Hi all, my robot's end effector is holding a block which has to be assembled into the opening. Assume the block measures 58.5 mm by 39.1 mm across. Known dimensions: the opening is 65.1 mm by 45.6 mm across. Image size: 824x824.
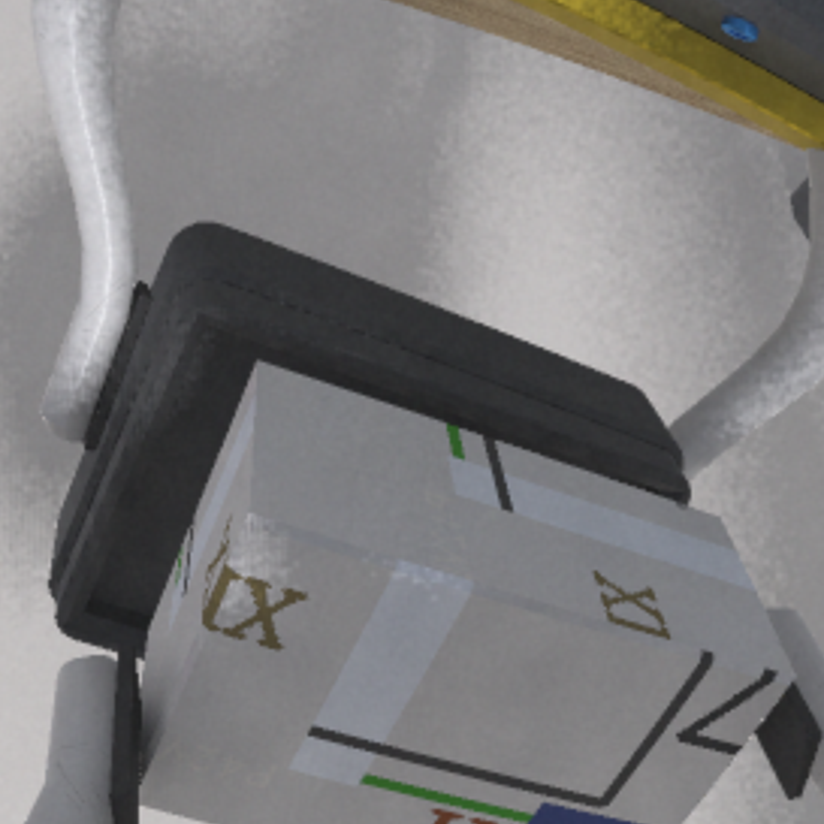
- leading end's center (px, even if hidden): (433, 572)
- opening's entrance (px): (375, 563)
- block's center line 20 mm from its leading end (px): (449, 684)
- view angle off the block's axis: 37°
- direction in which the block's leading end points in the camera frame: [0.03, -0.50, 0.86]
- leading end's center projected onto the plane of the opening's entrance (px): (416, 512)
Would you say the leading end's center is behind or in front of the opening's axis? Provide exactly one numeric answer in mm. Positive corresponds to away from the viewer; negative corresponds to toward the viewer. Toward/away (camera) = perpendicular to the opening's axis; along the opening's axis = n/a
-6.3
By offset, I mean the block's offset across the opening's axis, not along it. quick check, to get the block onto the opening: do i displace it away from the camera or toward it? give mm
away from the camera, 6.3 mm
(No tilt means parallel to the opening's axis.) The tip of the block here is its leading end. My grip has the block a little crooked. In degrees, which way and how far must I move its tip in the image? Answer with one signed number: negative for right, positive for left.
4°
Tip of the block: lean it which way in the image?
Left
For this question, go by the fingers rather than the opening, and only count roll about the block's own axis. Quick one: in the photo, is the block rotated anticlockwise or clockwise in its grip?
It's rotated clockwise in its grip.
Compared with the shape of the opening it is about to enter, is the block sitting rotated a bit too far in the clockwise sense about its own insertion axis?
No
